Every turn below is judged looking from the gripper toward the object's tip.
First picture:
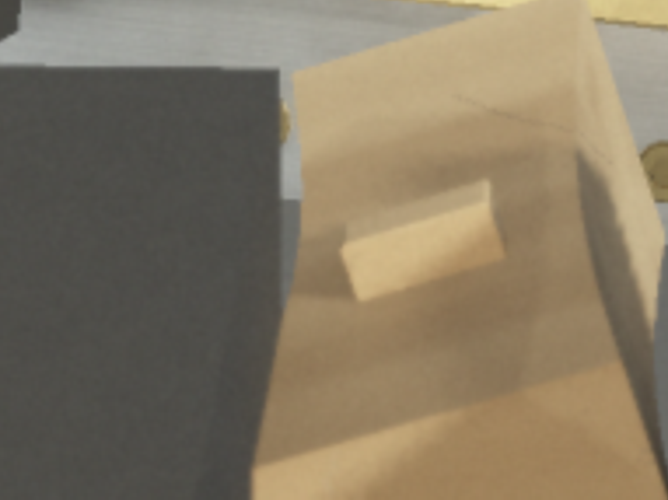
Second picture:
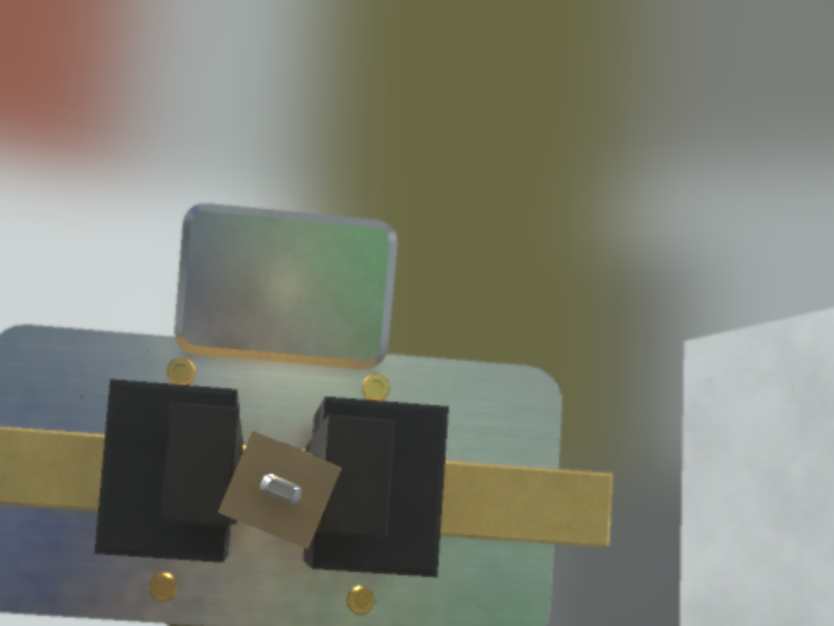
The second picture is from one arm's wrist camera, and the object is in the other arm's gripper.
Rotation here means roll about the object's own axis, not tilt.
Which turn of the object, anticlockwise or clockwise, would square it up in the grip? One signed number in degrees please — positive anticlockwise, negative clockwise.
-18

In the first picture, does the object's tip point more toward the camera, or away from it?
away
